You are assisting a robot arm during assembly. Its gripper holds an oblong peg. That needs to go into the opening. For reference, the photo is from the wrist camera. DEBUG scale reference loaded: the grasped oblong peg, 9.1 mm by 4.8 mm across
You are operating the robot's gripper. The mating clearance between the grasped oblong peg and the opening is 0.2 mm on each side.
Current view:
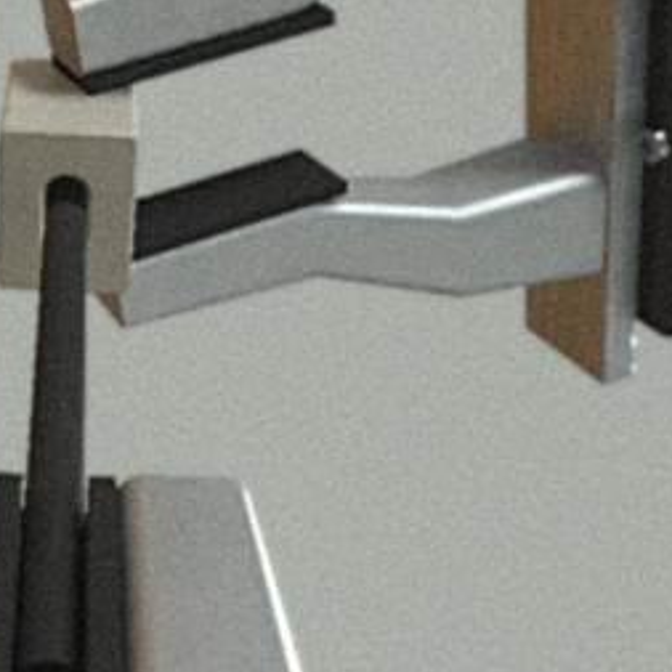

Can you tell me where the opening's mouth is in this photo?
x=65, y=214
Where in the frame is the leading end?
x=64, y=239
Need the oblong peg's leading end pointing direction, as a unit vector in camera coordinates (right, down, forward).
[0.01, -0.46, 0.89]
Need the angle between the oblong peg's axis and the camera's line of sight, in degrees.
23.5°
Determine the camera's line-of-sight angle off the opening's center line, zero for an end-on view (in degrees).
22.6°
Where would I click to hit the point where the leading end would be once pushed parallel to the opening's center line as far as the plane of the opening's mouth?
x=65, y=214
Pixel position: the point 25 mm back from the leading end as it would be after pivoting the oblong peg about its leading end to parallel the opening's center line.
x=60, y=342
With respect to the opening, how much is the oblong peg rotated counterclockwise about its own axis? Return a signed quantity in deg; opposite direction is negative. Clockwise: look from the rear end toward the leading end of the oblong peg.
0.0
